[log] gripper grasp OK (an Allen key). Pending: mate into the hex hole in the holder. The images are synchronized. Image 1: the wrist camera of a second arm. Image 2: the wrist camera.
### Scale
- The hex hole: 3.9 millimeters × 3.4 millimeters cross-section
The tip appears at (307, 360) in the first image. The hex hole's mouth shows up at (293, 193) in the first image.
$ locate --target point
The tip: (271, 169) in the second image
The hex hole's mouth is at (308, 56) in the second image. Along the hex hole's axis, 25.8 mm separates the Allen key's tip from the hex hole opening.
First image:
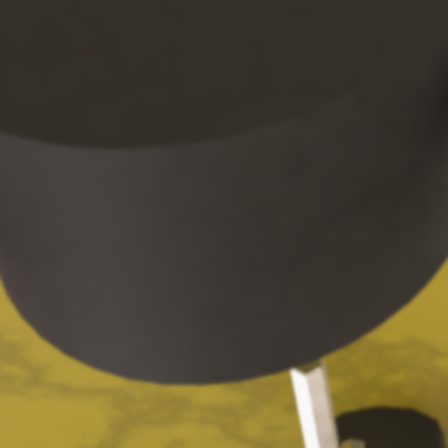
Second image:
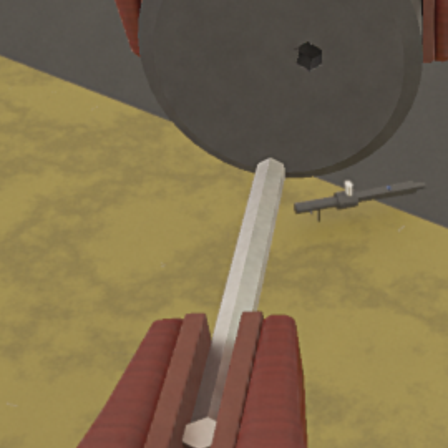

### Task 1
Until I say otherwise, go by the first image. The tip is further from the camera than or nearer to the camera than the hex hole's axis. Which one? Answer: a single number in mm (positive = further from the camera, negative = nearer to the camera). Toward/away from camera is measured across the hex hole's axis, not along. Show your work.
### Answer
The first image: tip at (307, 360), hex hole at (293, 193)
The second image: tip at (271, 169), hex hole at (308, 56)
Let g be the gap along the axis, d the offset away from the first image's camera, and s the offset to the right in the first image
s ≈ -1.4 mm
In the first image it looks 15.3 mm out along the axis: 0.66 g - 0.75 d - 0.01 s = 15.3
In the second image it looks 12.7 mm out along the axis: 0.41 g + 0.91 d = 12.7
Solving: g = 25.8 mm, d = 2.3 mm
So: +2.3
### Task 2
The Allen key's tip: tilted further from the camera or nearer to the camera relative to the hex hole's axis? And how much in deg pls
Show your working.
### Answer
Tip at (307, 360)
10 mm back along its center line: (317, 419)
If it were straight, that would be at (317, 419)
The difference has a component of 0.0 px nearer to the camera
At about 9.4 px/mm, that's 0.0 / 9.4 = 0.0 mm
Its tail end leans asin(0.0 / 10) = 0° that way
So: 0 degrees
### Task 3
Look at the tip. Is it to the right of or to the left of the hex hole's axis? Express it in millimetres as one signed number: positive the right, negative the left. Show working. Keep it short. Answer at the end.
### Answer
Tip at (307, 360), hex hole at (293, 193)
Gap along the axis ≈ 25.8 mm
Pushed straight in, it lands at (272, 174)
Its miss has a component of 17.5 px to the left
Scale that way ≈ 12.82 px/mm
Offset = 17.5 / 12.82 = 1.4 mm
So: -1.4
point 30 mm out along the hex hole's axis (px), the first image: (329, 405)
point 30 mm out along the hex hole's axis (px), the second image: (283, 173)
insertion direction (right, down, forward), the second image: [-0.02, -0.60, 0.80]
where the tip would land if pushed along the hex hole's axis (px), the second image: (294, 71)
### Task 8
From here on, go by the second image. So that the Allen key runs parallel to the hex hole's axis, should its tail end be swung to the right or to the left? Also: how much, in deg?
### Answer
0 degrees
